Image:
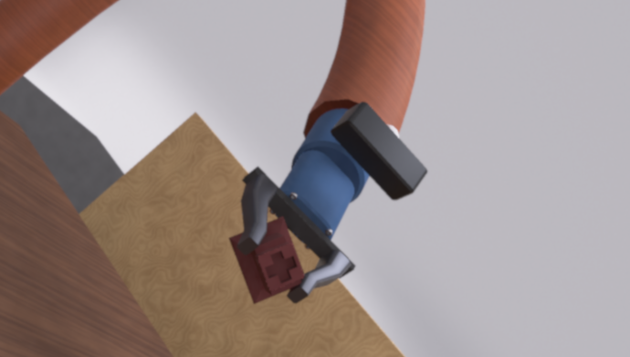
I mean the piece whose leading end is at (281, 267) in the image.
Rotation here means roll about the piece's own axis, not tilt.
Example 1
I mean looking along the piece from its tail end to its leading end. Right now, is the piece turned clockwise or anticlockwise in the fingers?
Anticlockwise
